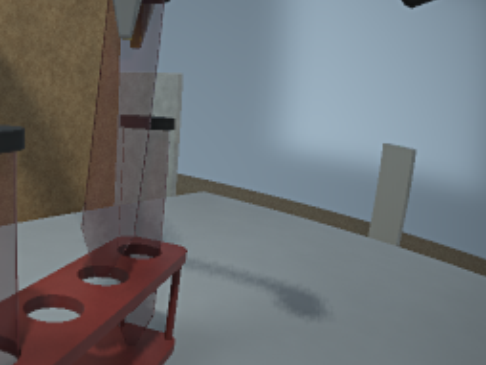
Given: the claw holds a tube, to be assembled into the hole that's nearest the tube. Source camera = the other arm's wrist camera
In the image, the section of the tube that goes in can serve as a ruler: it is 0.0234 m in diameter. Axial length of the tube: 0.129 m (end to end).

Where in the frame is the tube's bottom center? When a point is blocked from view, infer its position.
(101, 276)

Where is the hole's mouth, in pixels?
(103, 274)

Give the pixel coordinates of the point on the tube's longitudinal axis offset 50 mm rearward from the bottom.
(116, 165)

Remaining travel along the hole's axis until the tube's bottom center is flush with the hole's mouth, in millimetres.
2.1 mm

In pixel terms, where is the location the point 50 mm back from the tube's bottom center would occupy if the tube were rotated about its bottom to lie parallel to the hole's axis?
(106, 165)

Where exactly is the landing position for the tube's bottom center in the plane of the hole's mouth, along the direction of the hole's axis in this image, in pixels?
(101, 280)

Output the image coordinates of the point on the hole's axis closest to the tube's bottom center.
(103, 270)

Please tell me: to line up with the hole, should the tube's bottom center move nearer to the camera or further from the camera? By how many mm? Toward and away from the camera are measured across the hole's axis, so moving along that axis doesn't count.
Unclear from this view: probably between 1.0 mm further and 11.0 mm further. A closer look or another angle would help.

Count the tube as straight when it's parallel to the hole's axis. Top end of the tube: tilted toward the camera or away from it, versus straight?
Away

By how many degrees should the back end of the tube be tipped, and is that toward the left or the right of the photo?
5°, toward the left.

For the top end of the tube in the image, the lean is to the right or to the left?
right
